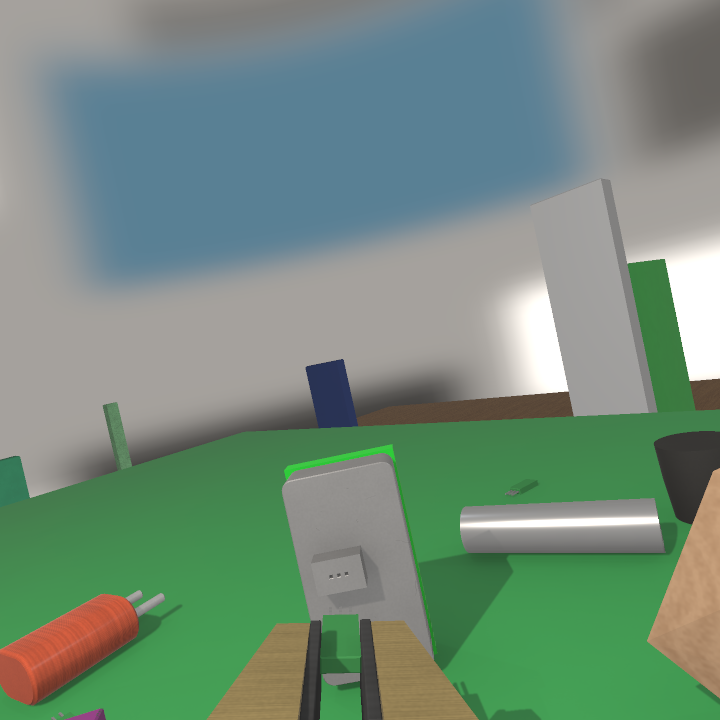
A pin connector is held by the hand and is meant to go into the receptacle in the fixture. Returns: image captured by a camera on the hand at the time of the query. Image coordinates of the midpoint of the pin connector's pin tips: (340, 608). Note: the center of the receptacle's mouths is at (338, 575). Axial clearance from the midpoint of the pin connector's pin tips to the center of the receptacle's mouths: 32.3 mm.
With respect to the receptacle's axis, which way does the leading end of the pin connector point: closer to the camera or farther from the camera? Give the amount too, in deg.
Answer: 3° farther
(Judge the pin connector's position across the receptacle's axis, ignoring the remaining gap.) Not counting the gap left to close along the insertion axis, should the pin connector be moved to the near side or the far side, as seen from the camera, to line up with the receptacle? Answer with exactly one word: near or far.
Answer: far
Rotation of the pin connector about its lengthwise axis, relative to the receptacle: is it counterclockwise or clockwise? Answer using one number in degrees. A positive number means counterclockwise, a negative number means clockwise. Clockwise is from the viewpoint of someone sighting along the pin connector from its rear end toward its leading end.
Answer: -12
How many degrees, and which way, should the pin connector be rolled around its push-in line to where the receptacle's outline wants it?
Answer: 12° counterclockwise.
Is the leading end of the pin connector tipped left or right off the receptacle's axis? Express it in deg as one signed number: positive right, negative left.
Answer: -5
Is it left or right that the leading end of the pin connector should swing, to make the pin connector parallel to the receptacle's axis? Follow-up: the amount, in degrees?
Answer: 5° right
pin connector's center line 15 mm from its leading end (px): (340, 639)
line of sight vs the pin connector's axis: 26°
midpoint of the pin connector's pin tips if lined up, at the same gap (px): (327, 632)
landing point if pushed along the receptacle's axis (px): (349, 555)
